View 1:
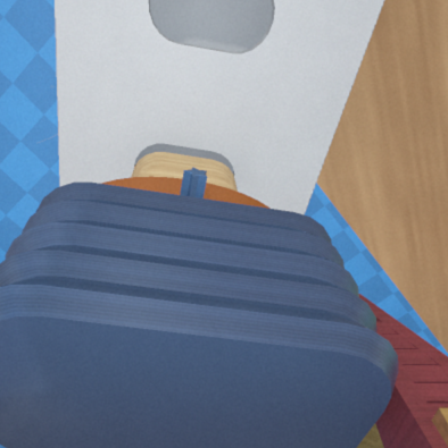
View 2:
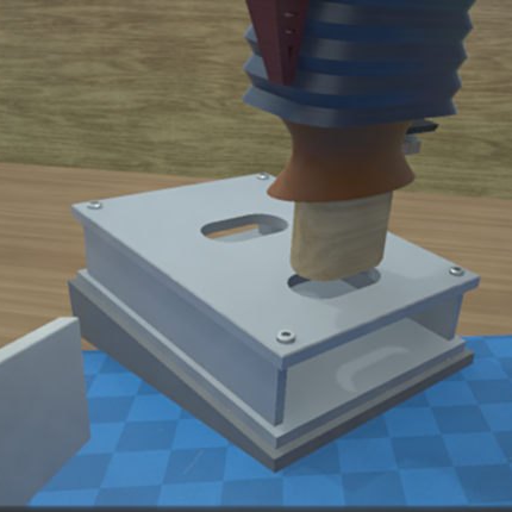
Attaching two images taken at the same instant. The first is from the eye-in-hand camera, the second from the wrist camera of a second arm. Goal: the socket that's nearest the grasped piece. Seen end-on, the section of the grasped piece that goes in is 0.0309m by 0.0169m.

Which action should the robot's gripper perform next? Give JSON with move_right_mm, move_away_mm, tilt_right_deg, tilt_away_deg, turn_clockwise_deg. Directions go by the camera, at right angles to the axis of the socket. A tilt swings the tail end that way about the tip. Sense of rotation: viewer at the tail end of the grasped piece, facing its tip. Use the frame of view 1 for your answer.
{"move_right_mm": 0.0, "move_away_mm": 0.0, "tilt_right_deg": 0, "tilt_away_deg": 0, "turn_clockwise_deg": 0}

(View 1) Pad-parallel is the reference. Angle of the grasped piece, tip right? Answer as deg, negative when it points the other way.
0

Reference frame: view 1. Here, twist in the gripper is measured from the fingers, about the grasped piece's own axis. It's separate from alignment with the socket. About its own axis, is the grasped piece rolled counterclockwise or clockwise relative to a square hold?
Clockwise
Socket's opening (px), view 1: [184, 174]
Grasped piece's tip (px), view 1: [184, 181]
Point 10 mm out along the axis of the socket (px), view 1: [183, 187]
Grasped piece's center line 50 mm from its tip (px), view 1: [180, 285]
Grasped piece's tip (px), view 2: [337, 263]
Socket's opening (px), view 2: [335, 278]
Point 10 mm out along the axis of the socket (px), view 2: [338, 247]
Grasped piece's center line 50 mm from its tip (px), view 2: [357, 87]
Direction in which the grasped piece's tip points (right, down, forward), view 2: [-0.13, 0.87, 0.47]
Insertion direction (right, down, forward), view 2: [-0.12, 0.87, 0.47]
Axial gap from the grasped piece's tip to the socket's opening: 5.1 mm
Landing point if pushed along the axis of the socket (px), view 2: [335, 278]
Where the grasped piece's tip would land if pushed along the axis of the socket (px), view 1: [184, 174]
